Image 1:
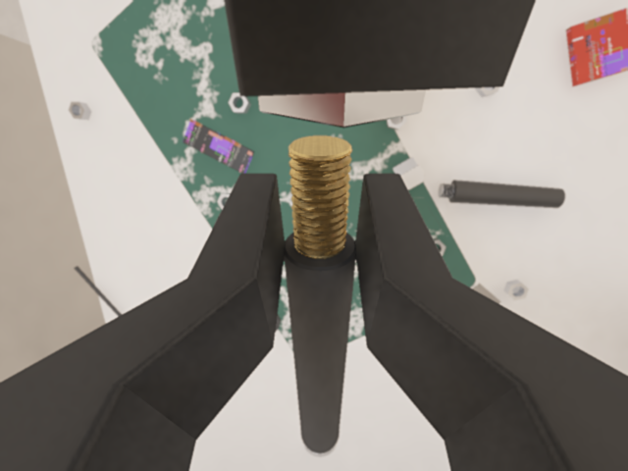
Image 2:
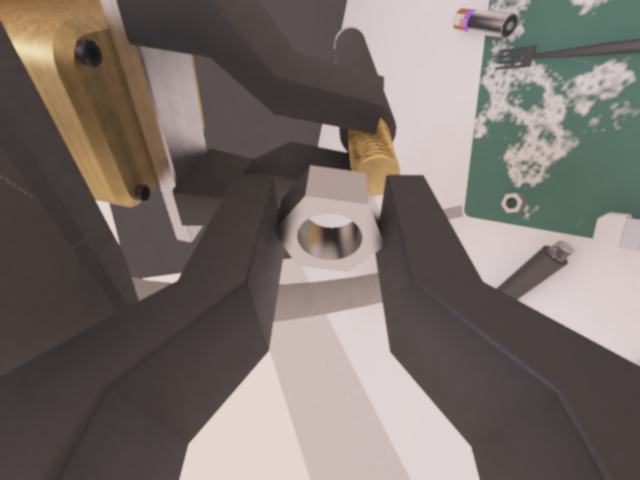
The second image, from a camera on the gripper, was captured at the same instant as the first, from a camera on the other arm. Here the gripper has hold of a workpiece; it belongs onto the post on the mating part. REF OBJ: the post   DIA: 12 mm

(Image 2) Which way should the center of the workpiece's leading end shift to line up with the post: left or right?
Right
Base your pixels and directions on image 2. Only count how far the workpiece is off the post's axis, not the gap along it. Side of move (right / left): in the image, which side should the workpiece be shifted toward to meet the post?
Right
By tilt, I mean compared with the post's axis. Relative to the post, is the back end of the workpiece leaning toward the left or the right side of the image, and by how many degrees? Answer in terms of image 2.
Toward the left side, 2 degrees
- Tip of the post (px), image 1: [320, 145]
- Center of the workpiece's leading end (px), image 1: [338, 101]
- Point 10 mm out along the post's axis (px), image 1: [320, 84]
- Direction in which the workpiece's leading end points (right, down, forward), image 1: [-0.01, 0.79, 0.61]
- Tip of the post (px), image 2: [376, 177]
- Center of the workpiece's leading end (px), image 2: [331, 205]
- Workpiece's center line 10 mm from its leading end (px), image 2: [329, 238]
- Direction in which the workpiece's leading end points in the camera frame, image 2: [0.05, -0.71, 0.71]
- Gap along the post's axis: 9.6 mm
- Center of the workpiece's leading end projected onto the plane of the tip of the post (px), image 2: [331, 181]
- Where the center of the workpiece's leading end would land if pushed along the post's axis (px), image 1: [336, 168]
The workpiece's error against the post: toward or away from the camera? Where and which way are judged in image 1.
Toward
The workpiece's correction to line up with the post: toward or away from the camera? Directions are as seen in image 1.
Away
